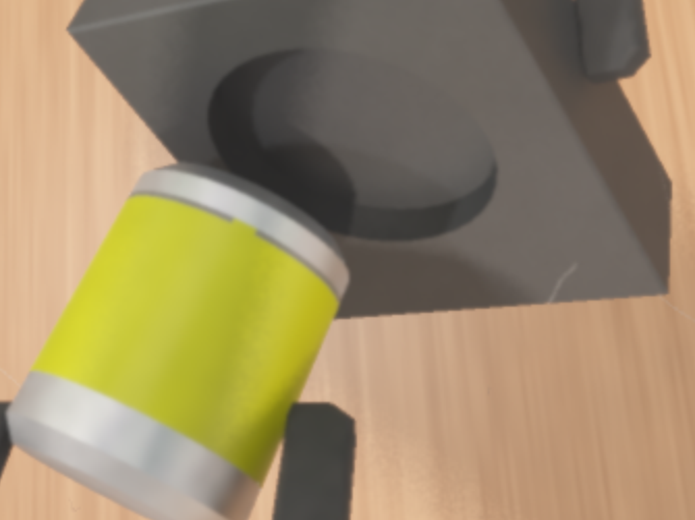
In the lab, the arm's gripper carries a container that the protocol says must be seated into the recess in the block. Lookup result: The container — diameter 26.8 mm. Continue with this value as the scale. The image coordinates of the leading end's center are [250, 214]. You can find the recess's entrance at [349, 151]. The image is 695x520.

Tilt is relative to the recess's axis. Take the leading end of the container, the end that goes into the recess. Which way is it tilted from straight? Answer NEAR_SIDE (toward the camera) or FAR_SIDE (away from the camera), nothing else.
NEAR_SIDE
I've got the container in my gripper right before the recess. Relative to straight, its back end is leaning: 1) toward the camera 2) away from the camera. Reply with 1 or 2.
2
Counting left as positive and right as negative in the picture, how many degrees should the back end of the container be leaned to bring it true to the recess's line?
-7°
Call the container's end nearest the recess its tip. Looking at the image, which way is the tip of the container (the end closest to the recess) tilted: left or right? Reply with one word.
right
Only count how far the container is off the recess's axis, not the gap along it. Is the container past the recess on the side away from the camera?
Yes
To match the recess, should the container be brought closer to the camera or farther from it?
Closer
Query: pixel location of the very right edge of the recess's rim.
[491, 199]
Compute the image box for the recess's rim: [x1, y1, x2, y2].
[207, 49, 497, 241]
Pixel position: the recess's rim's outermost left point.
[208, 104]
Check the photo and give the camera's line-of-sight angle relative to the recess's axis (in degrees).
55
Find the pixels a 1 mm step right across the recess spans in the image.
8.7
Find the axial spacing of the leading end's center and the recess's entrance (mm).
5.7
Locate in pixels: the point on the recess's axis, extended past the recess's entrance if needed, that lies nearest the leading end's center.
[337, 193]
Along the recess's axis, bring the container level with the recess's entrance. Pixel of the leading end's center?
[265, 173]
